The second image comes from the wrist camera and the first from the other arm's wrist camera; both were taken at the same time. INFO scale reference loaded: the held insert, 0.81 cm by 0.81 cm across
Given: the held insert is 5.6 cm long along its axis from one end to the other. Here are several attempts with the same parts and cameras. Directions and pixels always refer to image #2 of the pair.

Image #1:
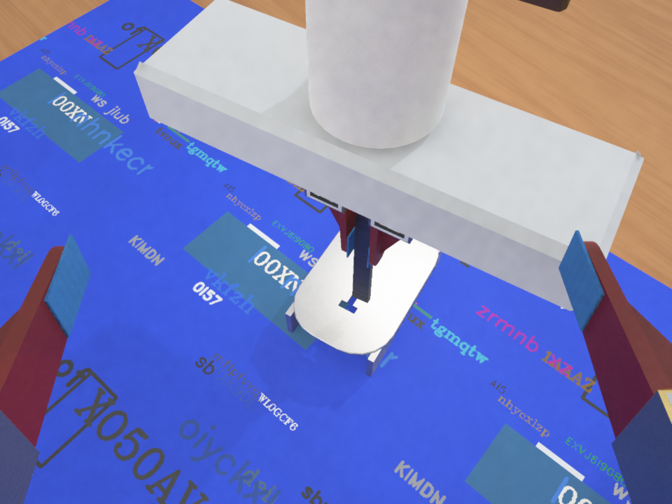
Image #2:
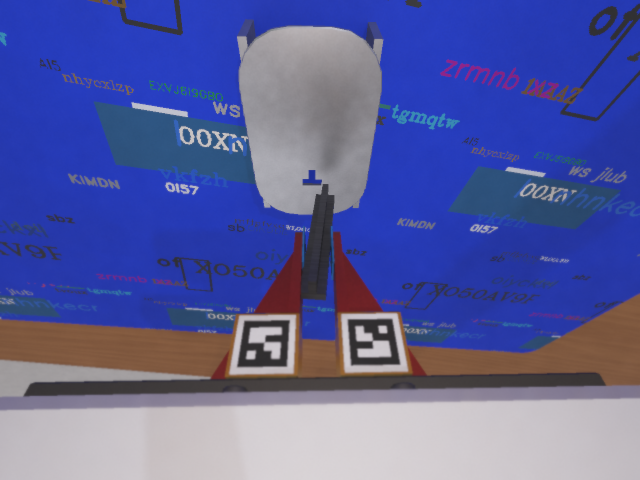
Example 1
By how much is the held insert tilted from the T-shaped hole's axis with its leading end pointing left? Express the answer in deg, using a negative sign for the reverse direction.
-5
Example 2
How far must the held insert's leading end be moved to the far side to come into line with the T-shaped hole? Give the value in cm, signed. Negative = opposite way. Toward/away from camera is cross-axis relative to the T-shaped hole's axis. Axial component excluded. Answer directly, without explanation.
0.14
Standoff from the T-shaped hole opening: 1.17 cm

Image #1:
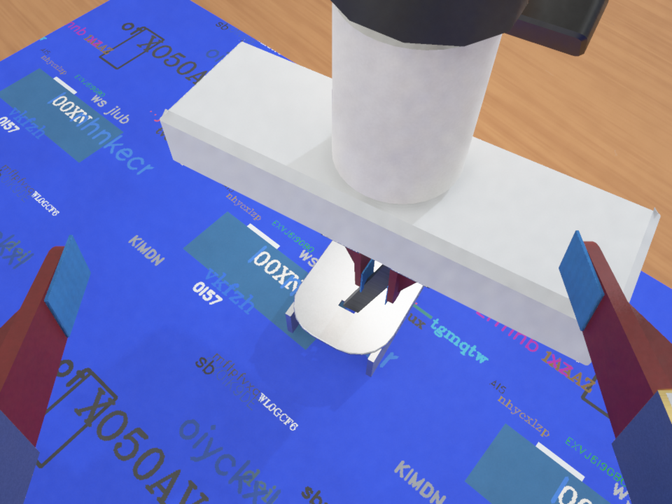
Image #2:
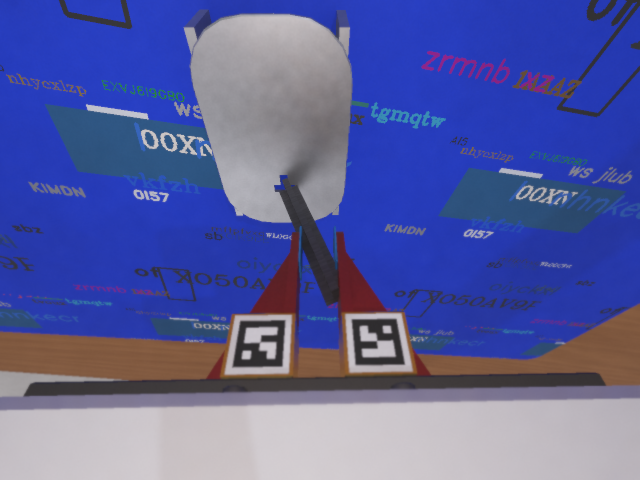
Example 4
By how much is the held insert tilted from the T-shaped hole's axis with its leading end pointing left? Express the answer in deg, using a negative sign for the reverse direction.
19
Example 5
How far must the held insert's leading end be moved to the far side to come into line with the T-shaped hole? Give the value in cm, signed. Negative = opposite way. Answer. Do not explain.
0.02
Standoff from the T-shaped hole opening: 0.17 cm

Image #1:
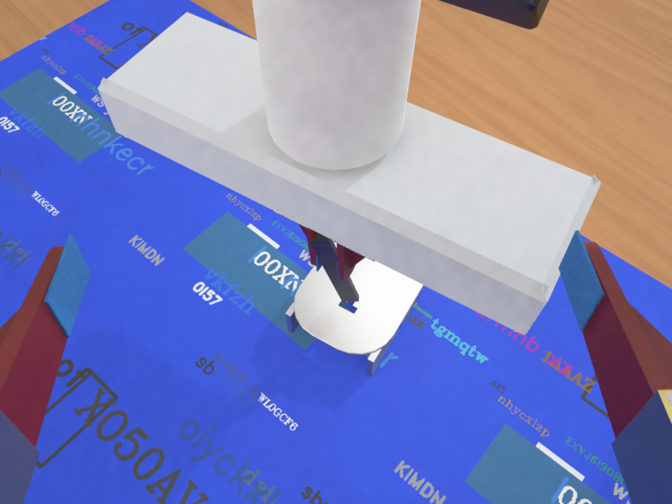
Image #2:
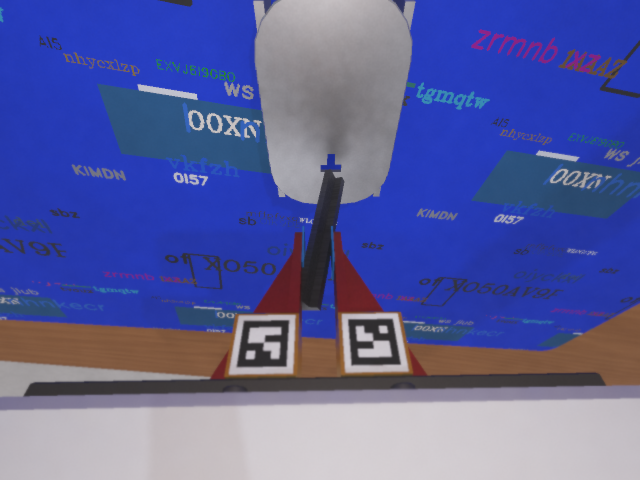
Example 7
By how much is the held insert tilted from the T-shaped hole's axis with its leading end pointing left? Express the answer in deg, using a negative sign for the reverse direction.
-12
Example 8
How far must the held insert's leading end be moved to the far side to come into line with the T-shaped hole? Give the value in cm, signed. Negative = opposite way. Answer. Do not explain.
0.00
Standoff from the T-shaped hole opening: 0.90 cm

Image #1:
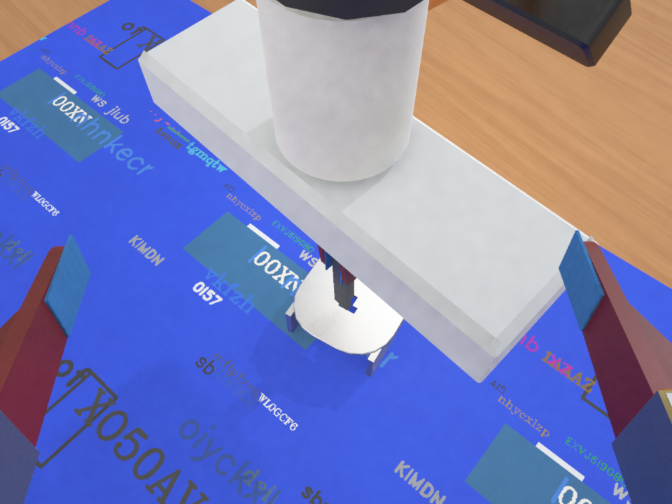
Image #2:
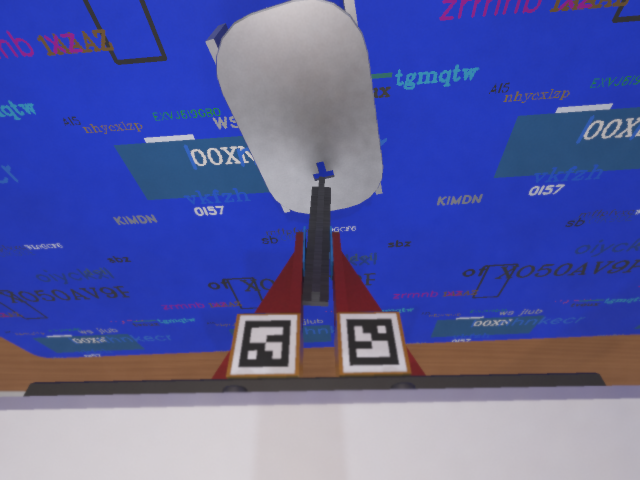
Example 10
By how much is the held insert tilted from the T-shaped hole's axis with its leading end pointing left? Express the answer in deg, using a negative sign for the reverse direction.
-2
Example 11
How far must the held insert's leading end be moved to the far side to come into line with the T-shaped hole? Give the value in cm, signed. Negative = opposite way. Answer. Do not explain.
-0.27
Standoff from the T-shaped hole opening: 0.61 cm

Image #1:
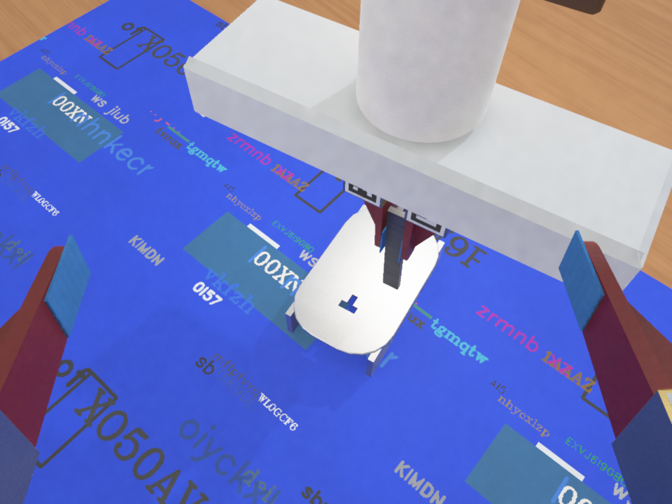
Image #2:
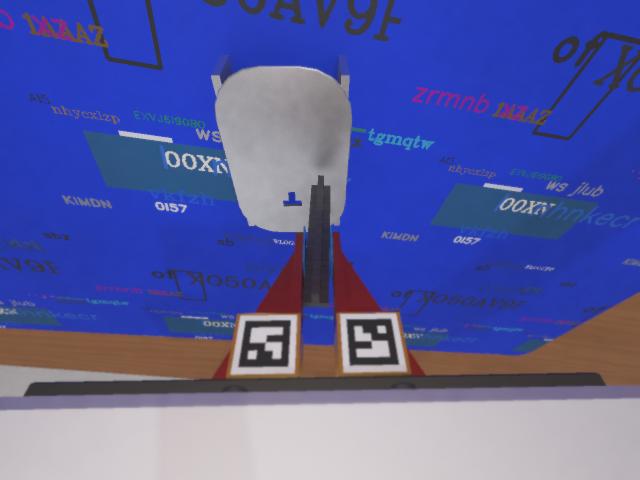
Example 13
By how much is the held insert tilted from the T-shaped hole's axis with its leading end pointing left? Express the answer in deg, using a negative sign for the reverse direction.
-2
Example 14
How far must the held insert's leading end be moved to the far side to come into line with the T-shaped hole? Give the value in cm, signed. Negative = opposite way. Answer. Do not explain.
1.78
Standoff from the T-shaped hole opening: 0.86 cm

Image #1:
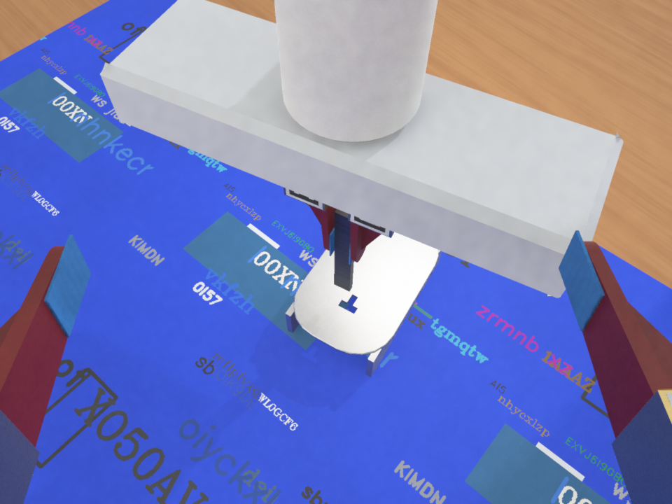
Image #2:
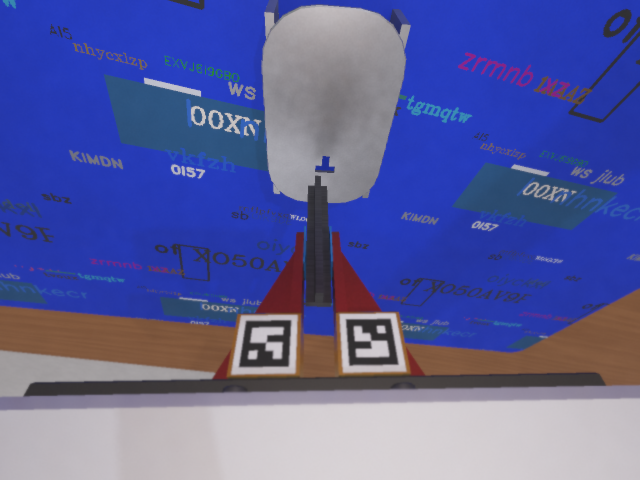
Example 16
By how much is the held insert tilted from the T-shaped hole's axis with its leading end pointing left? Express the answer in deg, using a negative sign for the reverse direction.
0
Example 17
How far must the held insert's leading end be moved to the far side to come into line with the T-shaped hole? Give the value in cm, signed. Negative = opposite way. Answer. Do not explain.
0.15
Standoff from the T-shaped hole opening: 1.53 cm
